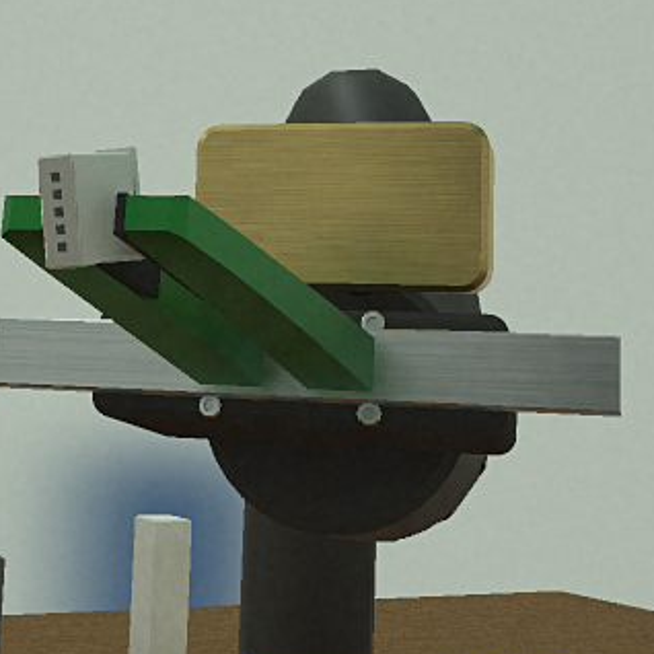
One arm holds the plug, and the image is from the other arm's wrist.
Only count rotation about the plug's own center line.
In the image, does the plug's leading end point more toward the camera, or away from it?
toward

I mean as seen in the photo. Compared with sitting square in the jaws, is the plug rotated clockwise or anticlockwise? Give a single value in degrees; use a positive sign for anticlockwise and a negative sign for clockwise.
5

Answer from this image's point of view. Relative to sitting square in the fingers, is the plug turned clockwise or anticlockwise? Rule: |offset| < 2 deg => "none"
anticlockwise

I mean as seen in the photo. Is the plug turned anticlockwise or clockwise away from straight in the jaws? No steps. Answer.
anticlockwise

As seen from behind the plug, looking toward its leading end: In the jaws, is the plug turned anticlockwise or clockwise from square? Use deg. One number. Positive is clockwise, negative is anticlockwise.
5
